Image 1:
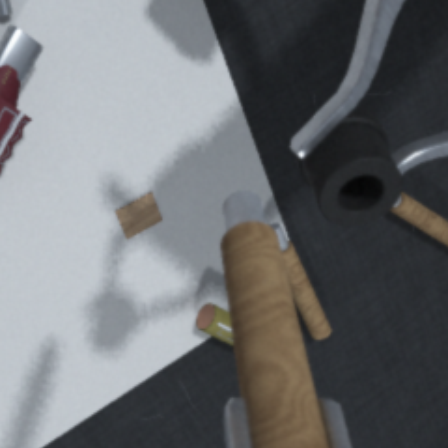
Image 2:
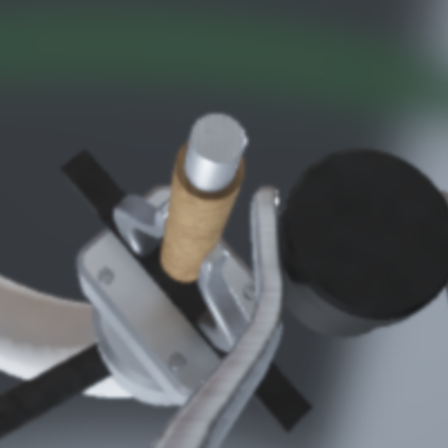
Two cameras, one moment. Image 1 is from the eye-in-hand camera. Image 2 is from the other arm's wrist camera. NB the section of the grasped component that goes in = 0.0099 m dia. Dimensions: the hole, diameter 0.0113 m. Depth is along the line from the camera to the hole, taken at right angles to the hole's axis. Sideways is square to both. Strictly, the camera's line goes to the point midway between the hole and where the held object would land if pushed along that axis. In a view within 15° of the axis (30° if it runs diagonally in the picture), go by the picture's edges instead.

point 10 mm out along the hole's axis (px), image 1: (372, 218)
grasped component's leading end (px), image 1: (242, 205)
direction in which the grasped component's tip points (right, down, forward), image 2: [0.06, -0.46, -0.88]
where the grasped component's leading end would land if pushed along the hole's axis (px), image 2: (218, 134)
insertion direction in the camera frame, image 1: [-0.03, -0.69, 0.72]
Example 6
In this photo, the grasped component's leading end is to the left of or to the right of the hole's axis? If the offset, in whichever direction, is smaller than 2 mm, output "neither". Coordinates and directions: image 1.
left
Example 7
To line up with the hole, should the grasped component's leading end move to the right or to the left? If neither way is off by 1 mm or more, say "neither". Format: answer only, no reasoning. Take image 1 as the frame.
right
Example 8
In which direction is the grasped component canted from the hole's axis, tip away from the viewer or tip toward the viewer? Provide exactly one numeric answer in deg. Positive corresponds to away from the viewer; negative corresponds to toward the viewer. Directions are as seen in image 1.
1
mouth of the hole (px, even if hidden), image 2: (337, 270)
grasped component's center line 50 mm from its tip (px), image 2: (196, 215)
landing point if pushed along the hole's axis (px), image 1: (241, 201)
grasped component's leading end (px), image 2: (217, 138)
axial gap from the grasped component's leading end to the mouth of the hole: 1.8 mm
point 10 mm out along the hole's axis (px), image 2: (326, 284)
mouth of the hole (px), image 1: (360, 194)
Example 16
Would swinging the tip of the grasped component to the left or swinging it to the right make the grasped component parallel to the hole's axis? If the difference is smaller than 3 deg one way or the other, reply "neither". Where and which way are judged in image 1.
neither
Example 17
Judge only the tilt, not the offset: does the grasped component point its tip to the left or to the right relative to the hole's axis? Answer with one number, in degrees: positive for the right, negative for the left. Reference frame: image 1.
2
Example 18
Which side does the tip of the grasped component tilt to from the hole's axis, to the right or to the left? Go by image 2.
right
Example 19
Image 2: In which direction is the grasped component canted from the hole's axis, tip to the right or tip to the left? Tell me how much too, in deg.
right, 2 deg
